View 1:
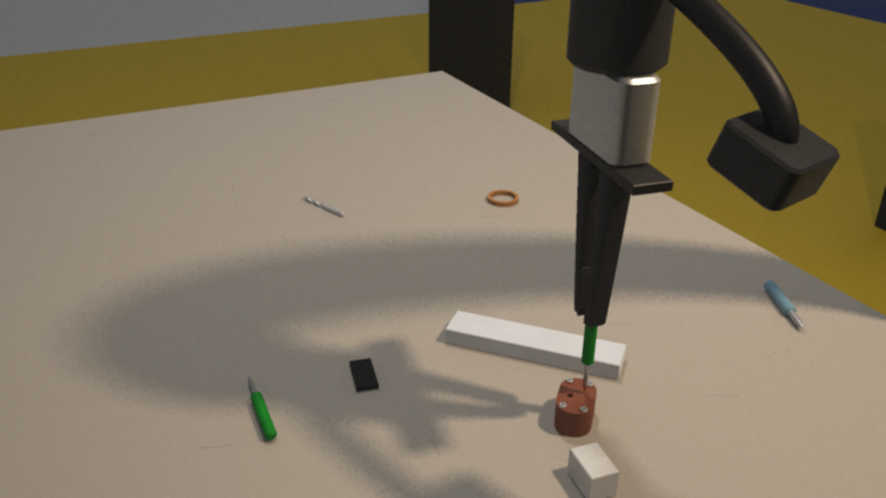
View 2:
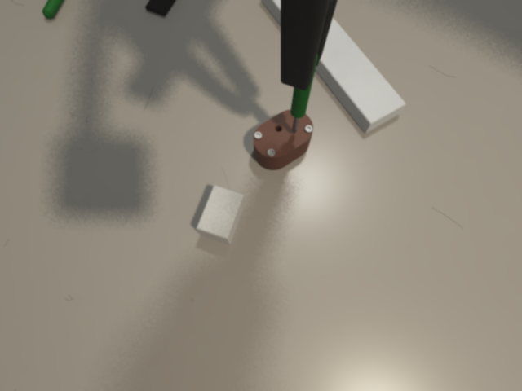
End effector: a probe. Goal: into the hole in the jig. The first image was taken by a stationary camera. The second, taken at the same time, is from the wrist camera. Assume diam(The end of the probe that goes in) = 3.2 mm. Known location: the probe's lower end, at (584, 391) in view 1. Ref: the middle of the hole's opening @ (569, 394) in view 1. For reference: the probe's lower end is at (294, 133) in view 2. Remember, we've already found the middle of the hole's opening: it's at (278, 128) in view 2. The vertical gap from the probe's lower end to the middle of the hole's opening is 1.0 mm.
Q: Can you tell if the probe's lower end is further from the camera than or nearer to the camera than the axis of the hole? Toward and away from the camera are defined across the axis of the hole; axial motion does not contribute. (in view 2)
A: Nearer
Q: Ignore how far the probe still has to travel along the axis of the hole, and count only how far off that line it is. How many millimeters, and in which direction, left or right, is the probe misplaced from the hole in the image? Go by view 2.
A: 10 mm, right
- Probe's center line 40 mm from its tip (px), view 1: (589, 341)
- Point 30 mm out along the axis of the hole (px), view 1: (573, 357)
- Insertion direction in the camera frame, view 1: [0.00, 0.88, 0.47]
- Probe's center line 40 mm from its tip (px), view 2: (301, 94)
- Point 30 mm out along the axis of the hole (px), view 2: (281, 99)
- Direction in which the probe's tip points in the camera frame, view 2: [0.00, 0.32, 0.95]
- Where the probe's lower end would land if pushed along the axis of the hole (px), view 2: (293, 134)
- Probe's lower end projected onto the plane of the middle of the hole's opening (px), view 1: (584, 392)
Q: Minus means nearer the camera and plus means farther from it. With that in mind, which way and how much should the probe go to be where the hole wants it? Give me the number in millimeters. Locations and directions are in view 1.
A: -4 mm
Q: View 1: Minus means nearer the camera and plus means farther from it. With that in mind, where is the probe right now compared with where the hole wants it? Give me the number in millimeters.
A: +4 mm
